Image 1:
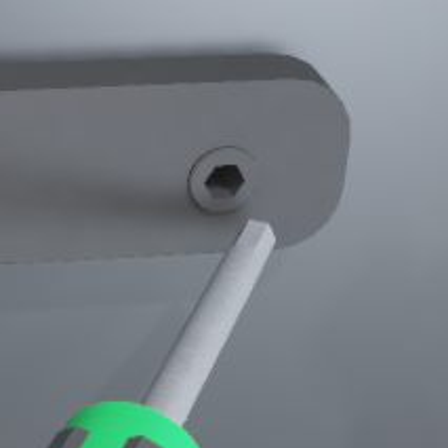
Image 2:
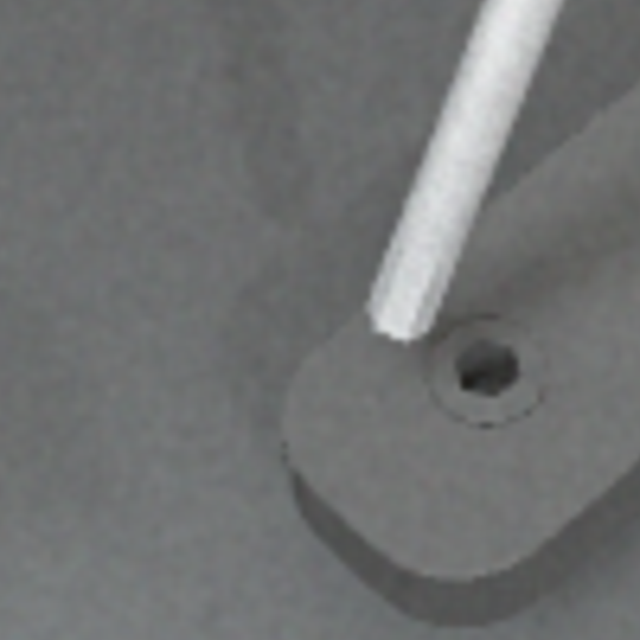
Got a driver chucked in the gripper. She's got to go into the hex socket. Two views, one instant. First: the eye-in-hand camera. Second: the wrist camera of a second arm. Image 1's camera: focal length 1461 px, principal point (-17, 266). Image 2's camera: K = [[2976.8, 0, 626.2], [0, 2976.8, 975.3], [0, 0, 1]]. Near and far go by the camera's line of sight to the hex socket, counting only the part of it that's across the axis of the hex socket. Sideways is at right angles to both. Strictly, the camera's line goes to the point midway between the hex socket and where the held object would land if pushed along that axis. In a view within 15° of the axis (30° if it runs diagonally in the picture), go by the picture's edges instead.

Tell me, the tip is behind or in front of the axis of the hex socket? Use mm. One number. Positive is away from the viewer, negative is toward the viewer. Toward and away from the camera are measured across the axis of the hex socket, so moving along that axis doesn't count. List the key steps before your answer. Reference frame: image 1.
Image 1: tip at (257, 235), hex socket at (224, 181)
Image 2: tip at (396, 322), hex socket at (487, 368)
Let g be the gap along the axis, d the offset away from image 1's camera, and s the offset to the right in image 1
s ≈ 0.5 mm
In image 1 it looks 10.6 mm out along the axis: 0.52 g + 0.86 d = 10.6
In image 2 it looks -8.7 mm across the axis (right is positive): -0.94 d - 0.34 s = -8.7
Solving: g = 5.4 mm, d = 9.1 mm
Answer: 9.1
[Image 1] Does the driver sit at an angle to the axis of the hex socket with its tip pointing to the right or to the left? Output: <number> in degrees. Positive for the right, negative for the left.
25
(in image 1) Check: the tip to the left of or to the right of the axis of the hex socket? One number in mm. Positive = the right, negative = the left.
0.5
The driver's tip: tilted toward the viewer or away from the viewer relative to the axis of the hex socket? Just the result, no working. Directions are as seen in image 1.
away
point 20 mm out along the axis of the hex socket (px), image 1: (256, 239)
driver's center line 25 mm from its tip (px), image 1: (219, 306)
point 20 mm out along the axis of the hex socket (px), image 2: (478, 257)
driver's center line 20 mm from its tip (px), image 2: (460, 161)
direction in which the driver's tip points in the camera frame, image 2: [-0.36, 0.61, 0.71]
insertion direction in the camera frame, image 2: [0.00, 0.33, 0.94]
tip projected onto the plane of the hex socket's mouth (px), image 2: (399, 351)
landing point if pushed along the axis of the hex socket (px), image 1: (249, 219)
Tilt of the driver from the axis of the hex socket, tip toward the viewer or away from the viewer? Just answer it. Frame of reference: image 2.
toward
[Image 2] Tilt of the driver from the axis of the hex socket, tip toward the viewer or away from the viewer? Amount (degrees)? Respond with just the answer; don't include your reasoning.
19 degrees toward
